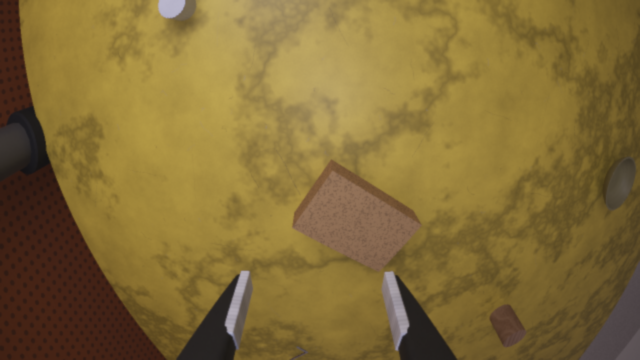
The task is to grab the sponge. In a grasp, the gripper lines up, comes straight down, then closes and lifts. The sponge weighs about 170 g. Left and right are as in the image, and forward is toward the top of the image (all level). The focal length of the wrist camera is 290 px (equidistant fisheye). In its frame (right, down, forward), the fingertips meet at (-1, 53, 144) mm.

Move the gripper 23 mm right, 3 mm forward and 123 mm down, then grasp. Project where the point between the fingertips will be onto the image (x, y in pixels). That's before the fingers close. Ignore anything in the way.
(343, 180)

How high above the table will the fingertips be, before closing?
24 mm

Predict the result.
It slips out as the fingers close.

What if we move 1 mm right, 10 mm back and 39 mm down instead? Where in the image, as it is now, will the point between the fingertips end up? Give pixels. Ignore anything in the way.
(318, 252)

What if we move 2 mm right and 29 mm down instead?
(321, 249)

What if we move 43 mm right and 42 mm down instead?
(383, 235)

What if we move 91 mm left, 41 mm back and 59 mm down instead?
(204, 263)

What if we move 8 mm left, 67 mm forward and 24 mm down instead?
(300, 143)

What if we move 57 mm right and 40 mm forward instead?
(438, 214)

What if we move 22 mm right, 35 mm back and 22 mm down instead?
(351, 296)

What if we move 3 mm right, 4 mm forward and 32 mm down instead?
(321, 240)
